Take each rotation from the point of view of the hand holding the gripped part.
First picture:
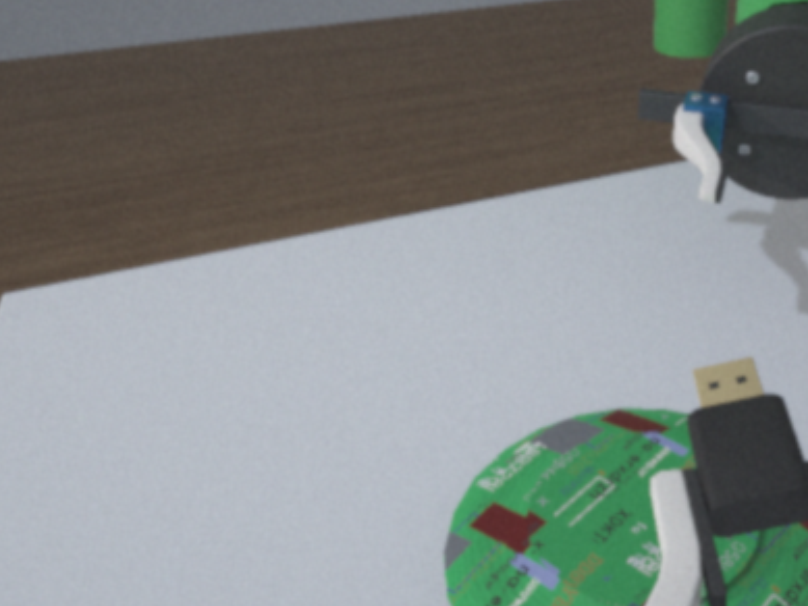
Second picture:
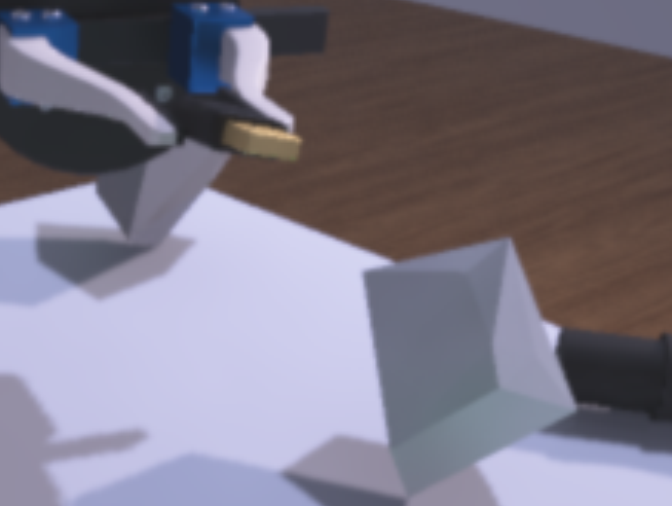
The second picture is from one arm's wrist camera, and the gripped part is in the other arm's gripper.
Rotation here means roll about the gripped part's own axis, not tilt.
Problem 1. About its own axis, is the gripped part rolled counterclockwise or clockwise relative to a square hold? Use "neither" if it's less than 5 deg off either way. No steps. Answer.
counterclockwise
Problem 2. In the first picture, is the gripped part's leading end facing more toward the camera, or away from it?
away
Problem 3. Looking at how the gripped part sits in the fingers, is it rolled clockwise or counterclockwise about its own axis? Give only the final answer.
counterclockwise
